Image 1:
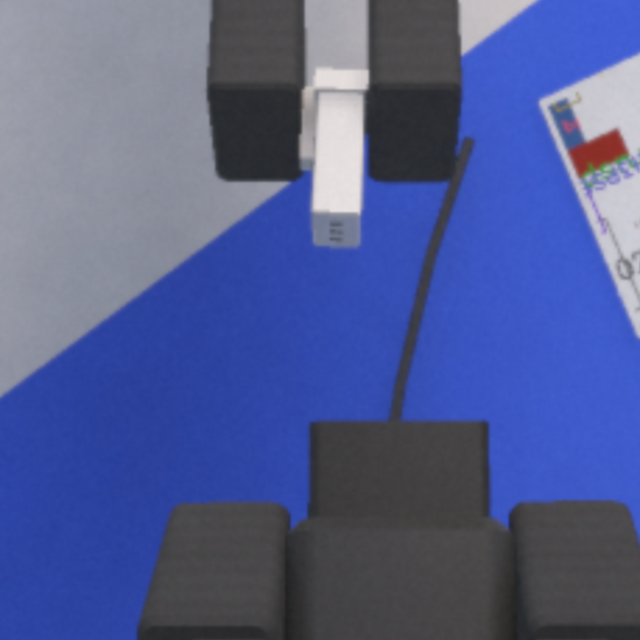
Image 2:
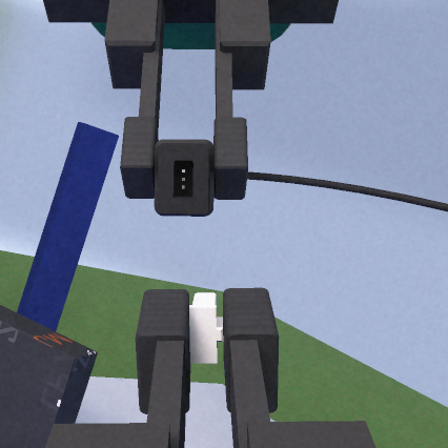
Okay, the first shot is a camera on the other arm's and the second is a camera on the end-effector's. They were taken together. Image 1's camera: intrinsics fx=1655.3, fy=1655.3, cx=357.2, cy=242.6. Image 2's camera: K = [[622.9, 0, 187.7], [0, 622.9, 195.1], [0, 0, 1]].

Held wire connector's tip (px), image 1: (335, 231)
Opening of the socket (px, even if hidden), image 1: (398, 446)
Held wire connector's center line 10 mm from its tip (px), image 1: (340, 134)
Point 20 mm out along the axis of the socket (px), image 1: (396, 192)
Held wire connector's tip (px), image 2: (205, 314)
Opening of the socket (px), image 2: (183, 179)
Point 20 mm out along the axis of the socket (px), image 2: (180, 184)
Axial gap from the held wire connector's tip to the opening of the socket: 26.1 mm
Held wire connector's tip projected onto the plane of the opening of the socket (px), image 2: (205, 285)
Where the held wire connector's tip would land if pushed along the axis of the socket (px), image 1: (334, 509)

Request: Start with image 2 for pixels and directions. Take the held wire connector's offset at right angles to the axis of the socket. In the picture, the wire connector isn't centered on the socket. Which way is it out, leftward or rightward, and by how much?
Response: Rightward, 5.5 mm

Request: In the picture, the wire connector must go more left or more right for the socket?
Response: More left

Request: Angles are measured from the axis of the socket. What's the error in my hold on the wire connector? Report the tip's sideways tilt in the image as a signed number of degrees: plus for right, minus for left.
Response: 2°

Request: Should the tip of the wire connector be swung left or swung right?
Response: It should be swung left.

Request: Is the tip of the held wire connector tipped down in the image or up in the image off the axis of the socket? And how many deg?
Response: Up, 1 deg

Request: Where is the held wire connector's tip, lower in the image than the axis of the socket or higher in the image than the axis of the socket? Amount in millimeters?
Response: Lower, 26.6 mm

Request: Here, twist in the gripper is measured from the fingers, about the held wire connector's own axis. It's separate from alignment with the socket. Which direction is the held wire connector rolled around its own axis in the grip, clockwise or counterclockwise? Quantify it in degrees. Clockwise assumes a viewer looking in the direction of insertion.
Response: 0 deg

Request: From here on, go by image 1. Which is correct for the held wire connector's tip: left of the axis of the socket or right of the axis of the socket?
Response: Left

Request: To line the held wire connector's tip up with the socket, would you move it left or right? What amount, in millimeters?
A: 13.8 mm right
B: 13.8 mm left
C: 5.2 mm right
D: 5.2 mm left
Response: C
